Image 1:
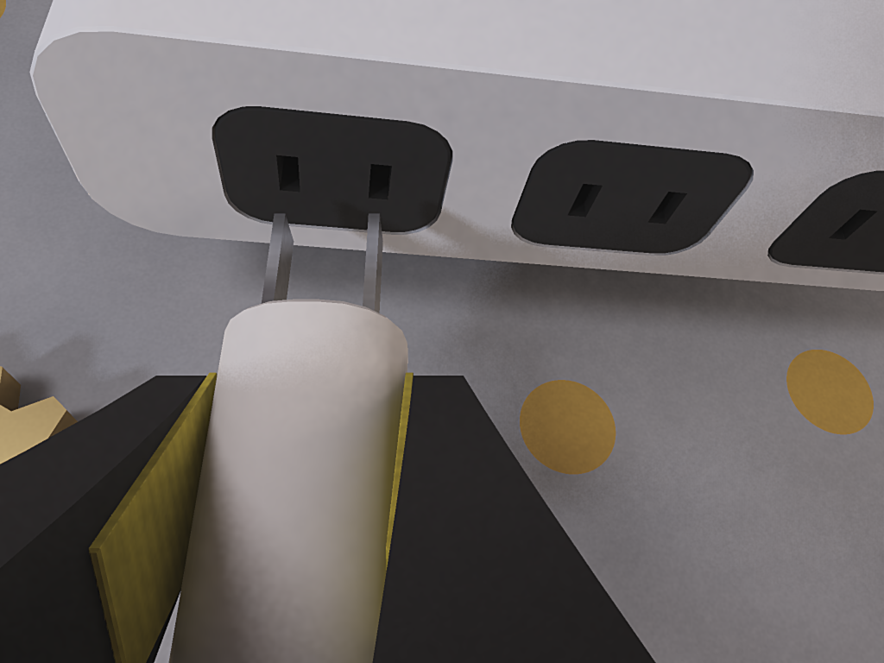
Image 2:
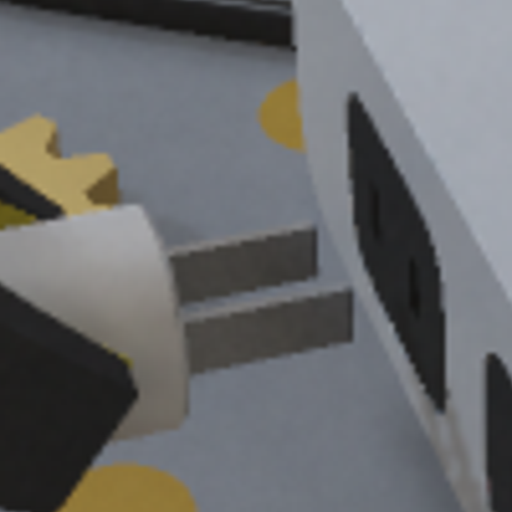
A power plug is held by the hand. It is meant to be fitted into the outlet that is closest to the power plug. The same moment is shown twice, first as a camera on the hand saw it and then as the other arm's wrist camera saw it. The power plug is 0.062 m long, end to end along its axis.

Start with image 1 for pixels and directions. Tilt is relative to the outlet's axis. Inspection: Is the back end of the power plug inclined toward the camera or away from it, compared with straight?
The back end is inclined 2° toward the camera.

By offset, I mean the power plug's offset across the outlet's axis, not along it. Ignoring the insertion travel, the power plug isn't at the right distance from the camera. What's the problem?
It's too far from the camera.

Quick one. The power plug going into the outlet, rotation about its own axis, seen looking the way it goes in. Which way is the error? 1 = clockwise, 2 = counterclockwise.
2

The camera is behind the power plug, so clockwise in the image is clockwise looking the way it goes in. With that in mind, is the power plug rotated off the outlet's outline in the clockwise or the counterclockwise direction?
It's rotated off in the counterclockwise direction.
